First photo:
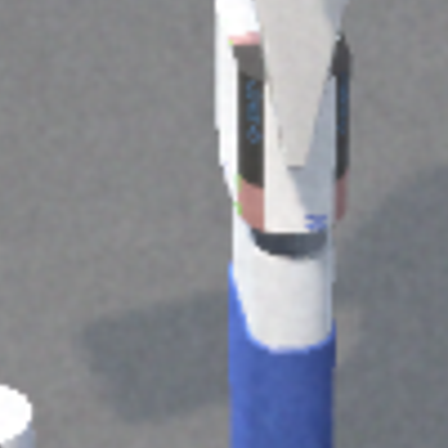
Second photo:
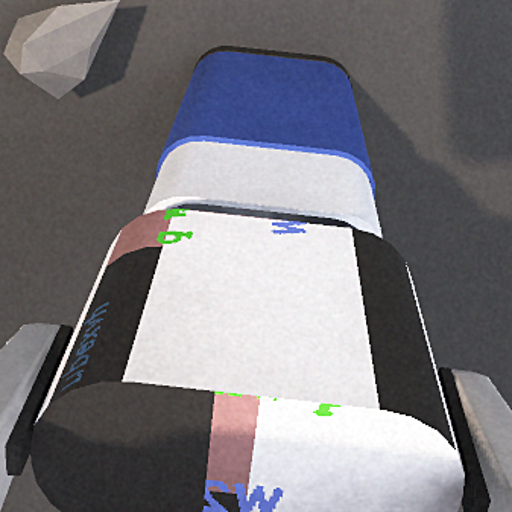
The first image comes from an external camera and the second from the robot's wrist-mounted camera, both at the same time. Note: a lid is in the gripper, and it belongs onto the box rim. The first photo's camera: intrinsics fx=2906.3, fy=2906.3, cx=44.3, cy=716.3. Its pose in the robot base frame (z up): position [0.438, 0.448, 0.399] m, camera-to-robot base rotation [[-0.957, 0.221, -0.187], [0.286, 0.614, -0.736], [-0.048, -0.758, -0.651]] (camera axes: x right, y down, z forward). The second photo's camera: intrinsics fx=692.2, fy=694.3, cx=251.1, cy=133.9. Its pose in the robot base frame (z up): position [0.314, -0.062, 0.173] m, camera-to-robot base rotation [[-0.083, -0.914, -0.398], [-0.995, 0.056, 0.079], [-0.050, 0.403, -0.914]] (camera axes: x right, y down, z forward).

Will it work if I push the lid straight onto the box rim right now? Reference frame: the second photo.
Yes. It's lined up and straight, so guide it straight on.
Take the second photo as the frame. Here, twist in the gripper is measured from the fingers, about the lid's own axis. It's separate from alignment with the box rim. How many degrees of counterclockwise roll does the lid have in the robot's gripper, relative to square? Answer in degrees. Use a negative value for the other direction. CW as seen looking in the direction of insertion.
0
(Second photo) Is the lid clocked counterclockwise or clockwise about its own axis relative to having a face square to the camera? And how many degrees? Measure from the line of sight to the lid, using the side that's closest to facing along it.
3 deg clockwise
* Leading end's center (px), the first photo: (281, 178)
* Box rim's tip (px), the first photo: (281, 212)
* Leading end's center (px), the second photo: (258, 283)
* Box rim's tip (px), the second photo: (260, 252)
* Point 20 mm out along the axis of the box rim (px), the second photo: (254, 335)
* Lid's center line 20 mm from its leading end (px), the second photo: (251, 381)
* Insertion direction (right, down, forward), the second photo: [0.05, -0.40, 0.91]
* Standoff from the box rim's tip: 8.3 mm
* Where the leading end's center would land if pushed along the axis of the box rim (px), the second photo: (260, 252)
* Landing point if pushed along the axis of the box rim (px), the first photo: (281, 212)
